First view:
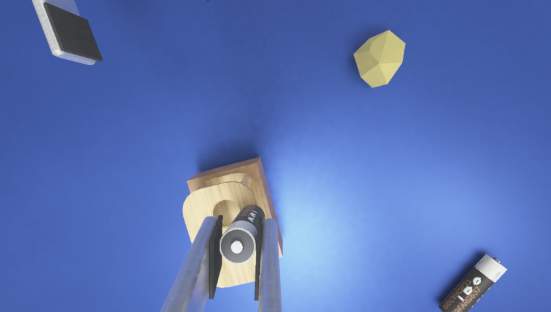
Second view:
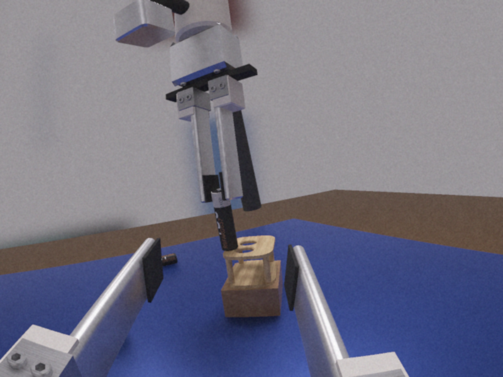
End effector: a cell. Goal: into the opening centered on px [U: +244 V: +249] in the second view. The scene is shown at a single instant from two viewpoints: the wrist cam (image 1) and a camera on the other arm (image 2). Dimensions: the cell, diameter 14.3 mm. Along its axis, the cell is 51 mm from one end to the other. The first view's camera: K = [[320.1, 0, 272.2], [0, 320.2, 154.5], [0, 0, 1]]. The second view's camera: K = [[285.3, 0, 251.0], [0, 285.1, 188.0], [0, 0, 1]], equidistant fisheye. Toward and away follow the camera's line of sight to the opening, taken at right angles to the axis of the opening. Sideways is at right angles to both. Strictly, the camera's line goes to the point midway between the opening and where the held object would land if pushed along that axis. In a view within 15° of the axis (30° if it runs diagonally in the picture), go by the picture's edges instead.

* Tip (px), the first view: [252, 217]
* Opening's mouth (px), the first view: [226, 213]
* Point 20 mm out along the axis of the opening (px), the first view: [218, 227]
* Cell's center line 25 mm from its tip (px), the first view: [246, 229]
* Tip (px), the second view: [230, 247]
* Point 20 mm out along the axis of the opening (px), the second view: [241, 226]
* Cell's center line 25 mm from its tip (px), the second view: [224, 220]
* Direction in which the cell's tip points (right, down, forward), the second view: [0.15, 0.97, 0.20]
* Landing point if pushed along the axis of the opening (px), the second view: [230, 248]
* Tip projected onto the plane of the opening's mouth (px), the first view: [252, 217]
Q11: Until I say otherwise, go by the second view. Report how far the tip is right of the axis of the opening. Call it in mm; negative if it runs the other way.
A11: -11.8
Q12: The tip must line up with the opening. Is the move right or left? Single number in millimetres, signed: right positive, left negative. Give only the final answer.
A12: 11.8
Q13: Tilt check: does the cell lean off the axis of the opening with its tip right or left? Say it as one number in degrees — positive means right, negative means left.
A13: 3
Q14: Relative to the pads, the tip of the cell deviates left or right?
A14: Left
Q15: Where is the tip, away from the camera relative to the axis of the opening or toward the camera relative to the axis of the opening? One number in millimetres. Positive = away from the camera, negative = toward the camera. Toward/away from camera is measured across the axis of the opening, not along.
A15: 7.9
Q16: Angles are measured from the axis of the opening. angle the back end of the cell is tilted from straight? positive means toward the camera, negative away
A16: +6°
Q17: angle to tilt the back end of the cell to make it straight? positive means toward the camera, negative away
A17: -6°
